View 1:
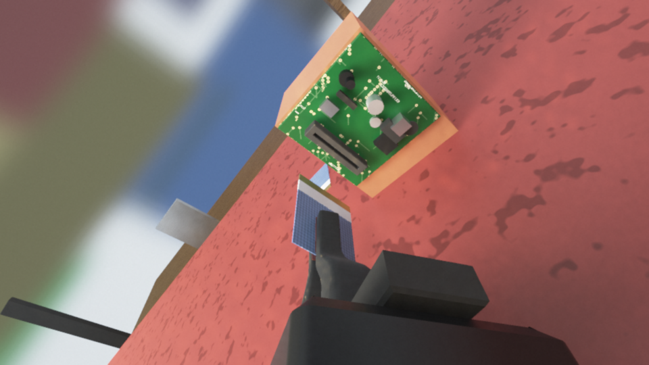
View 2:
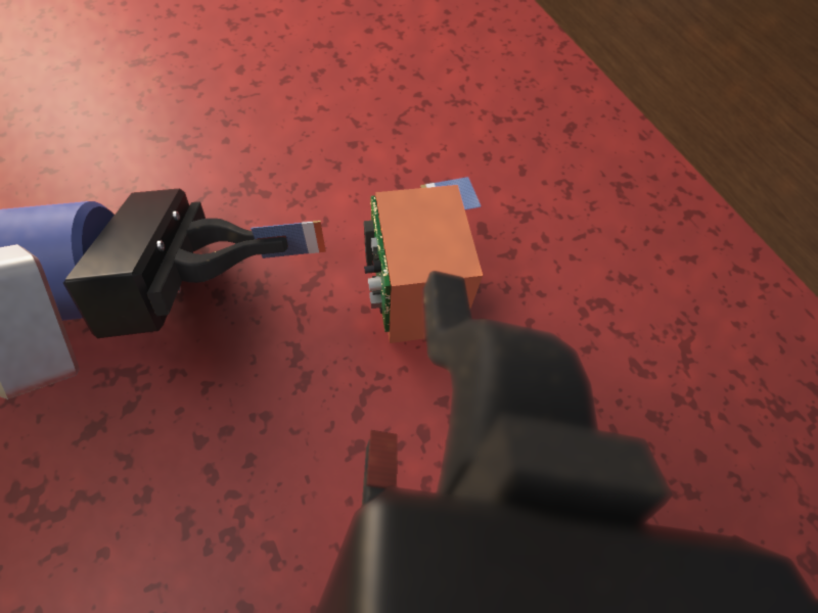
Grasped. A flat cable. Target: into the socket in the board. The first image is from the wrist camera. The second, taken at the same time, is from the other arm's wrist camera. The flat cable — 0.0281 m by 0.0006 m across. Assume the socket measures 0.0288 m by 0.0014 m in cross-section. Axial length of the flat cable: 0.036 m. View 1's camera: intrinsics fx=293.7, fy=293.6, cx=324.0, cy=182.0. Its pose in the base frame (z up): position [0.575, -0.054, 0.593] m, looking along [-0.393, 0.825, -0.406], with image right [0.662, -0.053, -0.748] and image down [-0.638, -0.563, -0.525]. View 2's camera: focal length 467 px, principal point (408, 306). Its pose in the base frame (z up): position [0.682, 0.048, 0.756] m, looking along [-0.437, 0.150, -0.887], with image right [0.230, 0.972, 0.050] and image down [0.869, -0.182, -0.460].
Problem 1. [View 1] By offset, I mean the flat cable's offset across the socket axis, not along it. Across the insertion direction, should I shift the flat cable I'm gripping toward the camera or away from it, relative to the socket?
I should shift it toward the camera.

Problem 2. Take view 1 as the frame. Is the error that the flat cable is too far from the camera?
Yes

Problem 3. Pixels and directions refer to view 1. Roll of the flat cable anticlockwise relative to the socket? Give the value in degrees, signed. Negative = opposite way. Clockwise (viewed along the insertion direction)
1

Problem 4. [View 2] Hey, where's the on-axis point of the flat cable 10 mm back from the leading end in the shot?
(305, 238)

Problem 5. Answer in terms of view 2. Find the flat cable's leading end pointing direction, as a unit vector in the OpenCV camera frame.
[0.98, -0.12, 0.12]

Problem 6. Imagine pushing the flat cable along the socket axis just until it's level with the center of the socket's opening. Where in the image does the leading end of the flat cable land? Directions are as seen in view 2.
(363, 232)

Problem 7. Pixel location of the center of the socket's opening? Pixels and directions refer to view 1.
(337, 151)

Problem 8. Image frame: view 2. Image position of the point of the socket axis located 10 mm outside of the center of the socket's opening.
(347, 247)

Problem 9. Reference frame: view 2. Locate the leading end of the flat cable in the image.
(323, 237)

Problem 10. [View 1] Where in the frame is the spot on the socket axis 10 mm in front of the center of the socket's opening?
(338, 163)

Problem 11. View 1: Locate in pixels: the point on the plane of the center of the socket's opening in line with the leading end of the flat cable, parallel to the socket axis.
(325, 162)

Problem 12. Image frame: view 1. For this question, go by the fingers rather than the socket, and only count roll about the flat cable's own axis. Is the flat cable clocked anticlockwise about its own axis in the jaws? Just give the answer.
No

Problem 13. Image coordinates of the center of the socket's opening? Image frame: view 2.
(365, 245)

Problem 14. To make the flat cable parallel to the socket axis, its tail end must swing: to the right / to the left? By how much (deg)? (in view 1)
0°

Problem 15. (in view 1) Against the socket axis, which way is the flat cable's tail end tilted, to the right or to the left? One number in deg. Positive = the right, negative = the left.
0

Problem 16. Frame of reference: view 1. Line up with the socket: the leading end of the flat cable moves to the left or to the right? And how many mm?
6 mm right

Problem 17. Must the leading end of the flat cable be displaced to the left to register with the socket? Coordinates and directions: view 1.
No

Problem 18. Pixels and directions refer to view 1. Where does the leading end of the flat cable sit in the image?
(325, 191)
